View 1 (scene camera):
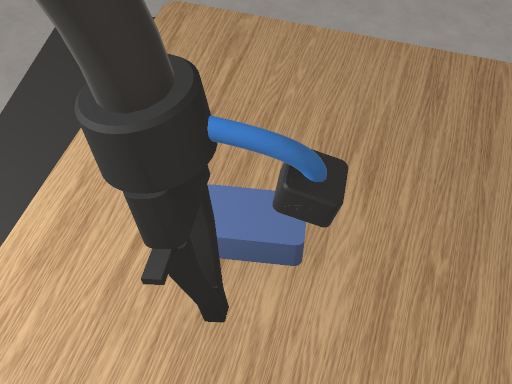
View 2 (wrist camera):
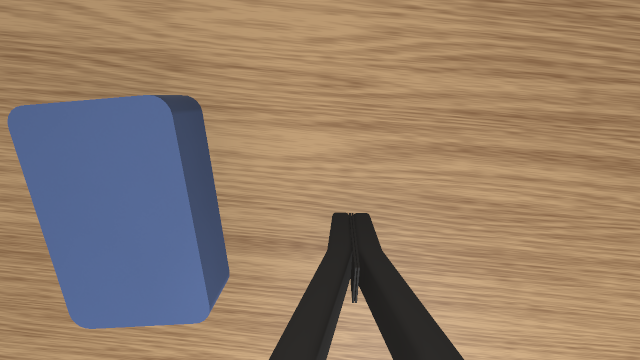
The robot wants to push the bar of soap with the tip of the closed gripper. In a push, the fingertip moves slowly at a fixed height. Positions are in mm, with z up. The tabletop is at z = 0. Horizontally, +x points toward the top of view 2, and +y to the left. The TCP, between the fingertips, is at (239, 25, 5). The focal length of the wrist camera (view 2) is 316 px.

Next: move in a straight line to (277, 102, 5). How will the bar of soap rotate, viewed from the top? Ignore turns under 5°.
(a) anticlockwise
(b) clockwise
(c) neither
a

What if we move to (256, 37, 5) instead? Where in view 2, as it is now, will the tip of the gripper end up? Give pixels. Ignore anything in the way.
(321, 188)

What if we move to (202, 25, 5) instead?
(348, 306)

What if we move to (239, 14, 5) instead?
(376, 228)
